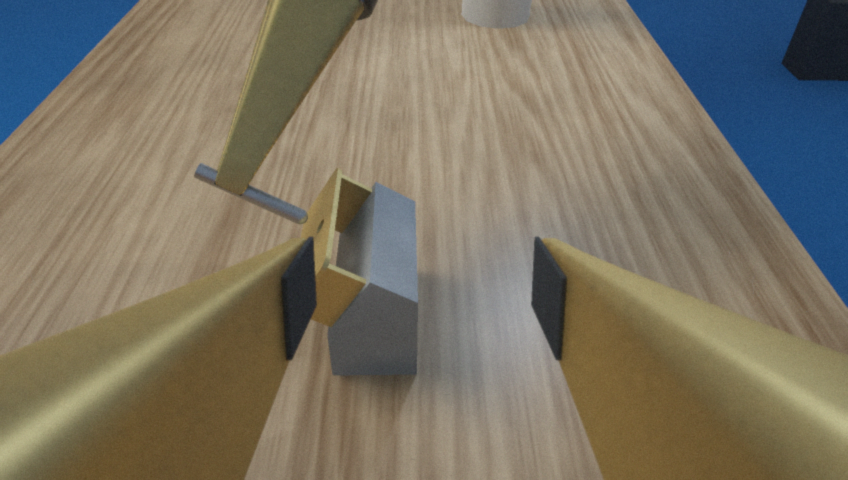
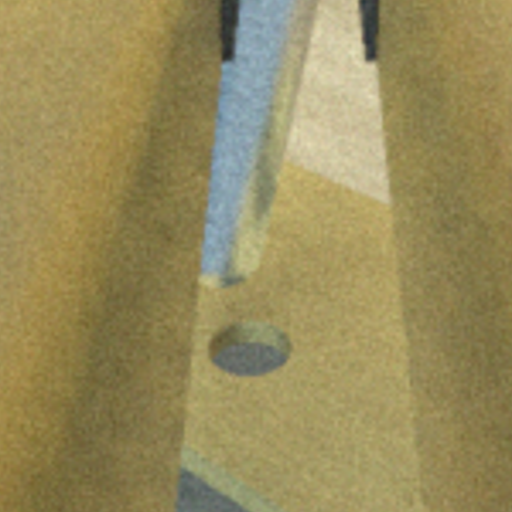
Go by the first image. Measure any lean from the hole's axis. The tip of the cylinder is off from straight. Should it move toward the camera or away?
away
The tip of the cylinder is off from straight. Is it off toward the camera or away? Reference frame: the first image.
toward
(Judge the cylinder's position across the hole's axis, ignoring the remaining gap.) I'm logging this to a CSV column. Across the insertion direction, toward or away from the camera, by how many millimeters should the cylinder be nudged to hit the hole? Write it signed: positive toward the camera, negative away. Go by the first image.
-3
